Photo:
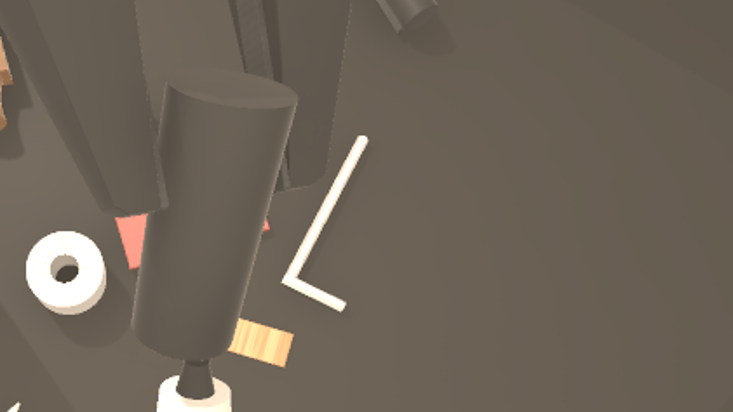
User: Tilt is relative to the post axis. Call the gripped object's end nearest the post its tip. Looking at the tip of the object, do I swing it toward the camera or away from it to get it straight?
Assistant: Toward

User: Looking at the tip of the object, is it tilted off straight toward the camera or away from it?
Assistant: Away

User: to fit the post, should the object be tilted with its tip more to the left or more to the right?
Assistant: right

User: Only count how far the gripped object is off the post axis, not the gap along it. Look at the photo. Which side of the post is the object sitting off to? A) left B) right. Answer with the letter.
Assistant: A

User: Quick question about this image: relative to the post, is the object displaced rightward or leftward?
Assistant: It's displaced leftward.
